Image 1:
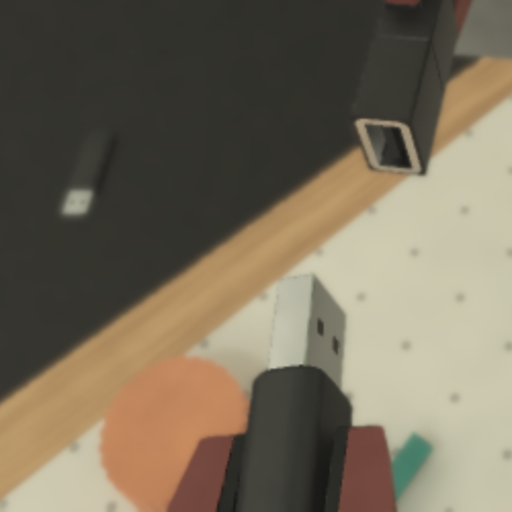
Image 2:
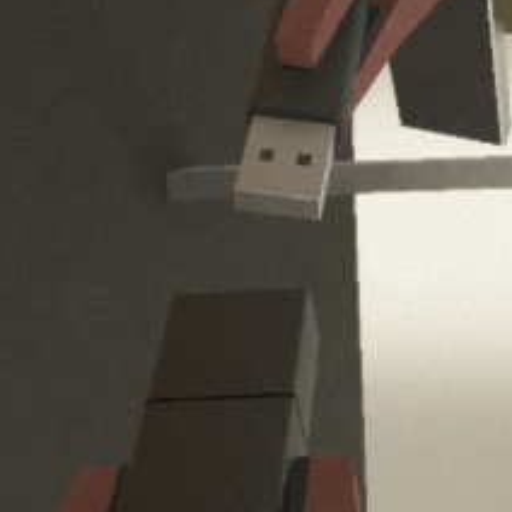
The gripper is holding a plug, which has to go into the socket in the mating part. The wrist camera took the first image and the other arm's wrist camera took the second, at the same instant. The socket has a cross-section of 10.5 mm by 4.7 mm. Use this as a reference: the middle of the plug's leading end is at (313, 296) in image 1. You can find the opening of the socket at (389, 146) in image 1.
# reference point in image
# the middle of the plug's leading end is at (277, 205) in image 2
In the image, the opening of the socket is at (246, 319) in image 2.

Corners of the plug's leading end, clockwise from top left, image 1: (278, 278), (314, 271), (347, 313), (312, 319)
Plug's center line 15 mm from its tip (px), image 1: (301, 425)
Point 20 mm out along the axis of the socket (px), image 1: (350, 294)
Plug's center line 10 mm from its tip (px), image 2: (292, 137)
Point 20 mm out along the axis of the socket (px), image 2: (271, 182)
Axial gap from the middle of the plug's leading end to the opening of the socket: 21 mm
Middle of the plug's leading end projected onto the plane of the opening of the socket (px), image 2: (253, 348)
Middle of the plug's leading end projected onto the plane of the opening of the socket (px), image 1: (357, 144)
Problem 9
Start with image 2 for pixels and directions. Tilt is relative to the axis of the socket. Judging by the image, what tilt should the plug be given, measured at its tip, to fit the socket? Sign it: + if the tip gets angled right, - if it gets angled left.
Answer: 2°
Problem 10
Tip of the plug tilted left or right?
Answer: Left
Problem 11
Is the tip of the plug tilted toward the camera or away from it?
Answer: away
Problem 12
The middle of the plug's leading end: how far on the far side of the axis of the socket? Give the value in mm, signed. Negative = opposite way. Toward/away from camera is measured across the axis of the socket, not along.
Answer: 4
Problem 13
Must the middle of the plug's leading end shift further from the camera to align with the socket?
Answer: No
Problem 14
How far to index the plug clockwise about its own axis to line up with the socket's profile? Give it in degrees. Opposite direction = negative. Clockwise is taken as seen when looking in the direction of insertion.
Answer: 10
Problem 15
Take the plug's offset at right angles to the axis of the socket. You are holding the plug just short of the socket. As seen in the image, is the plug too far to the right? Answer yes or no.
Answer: Yes
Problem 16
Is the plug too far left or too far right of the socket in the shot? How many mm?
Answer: Right, 1 mm
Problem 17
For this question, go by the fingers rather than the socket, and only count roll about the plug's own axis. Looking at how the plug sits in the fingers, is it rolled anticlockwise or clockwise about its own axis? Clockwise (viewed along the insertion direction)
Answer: Anticlockwise
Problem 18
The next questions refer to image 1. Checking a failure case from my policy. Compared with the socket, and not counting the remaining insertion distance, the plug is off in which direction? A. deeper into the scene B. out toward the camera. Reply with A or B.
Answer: A
